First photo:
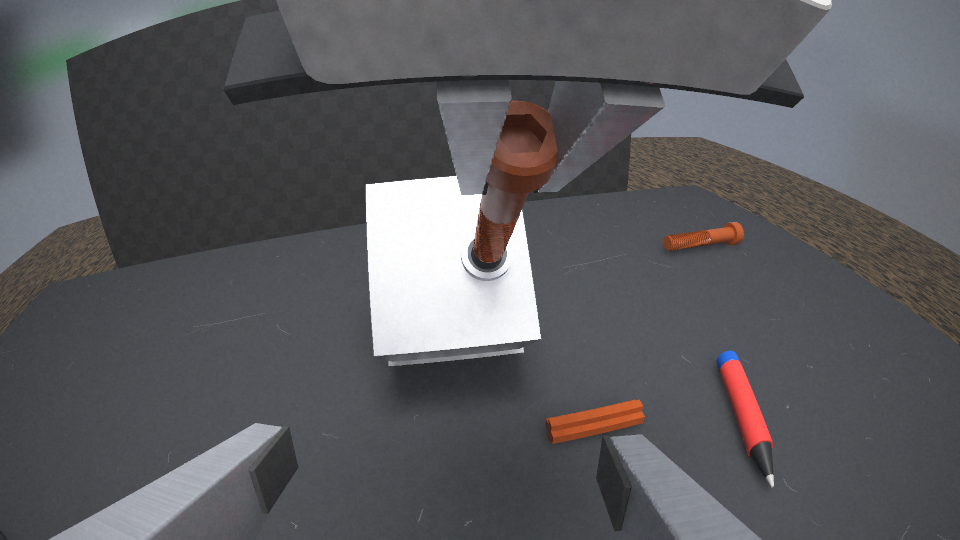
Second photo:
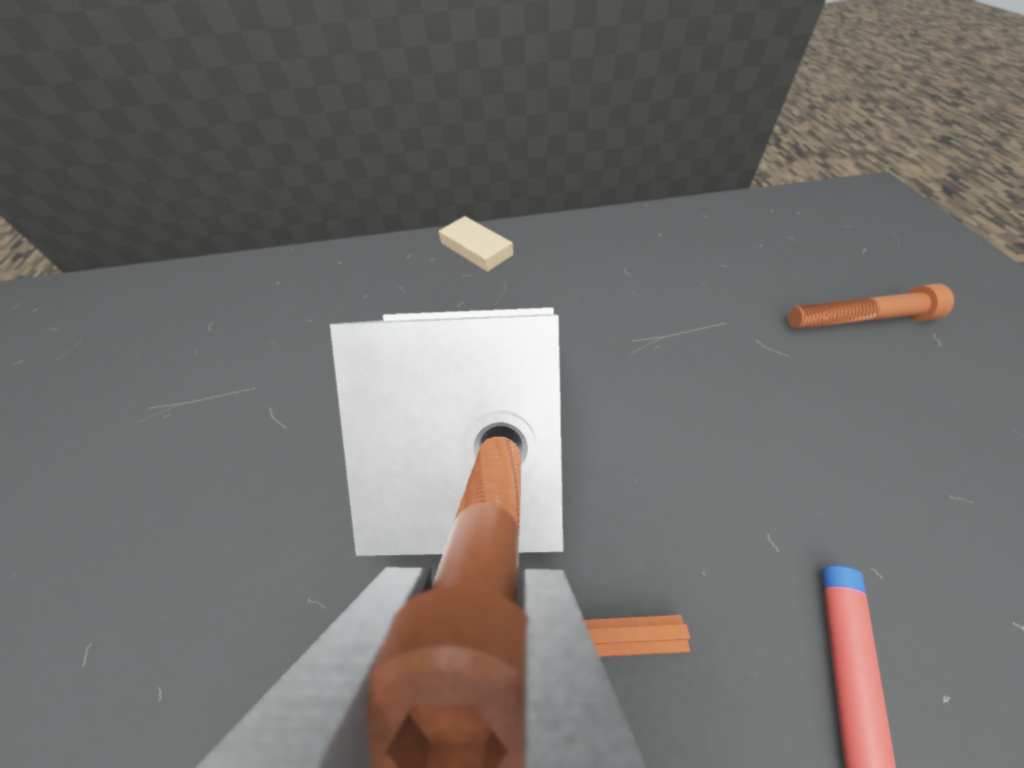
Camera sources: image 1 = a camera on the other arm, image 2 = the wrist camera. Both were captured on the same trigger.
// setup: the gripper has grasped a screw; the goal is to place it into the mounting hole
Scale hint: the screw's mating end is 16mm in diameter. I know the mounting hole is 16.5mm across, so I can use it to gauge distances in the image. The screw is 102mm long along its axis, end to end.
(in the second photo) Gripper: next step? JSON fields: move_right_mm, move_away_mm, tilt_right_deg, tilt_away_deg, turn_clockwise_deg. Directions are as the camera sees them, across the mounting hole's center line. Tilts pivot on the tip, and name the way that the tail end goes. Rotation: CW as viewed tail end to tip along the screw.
{"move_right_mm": 0.0, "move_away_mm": -0.2, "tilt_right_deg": 0, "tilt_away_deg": 0, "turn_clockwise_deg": 0}
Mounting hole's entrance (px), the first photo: [487, 253]
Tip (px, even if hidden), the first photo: [488, 248]
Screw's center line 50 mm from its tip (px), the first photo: [500, 208]
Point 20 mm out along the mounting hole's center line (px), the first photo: [490, 240]
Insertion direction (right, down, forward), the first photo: [-0.06, 0.26, 0.96]
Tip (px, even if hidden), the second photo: [499, 457]
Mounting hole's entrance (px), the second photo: [500, 448]
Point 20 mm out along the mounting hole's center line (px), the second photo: [497, 467]
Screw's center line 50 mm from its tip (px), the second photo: [486, 527]
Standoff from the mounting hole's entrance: 9 mm
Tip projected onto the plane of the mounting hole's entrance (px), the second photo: [500, 449]
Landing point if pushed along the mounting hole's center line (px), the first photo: [487, 253]
